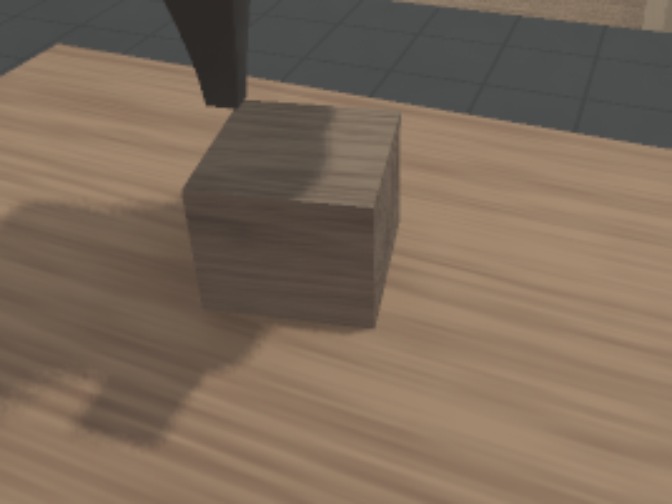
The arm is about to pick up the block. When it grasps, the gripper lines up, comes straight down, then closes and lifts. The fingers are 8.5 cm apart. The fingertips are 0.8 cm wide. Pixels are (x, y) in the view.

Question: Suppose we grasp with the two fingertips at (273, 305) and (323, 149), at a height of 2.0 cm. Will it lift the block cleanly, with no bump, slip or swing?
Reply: Yes.
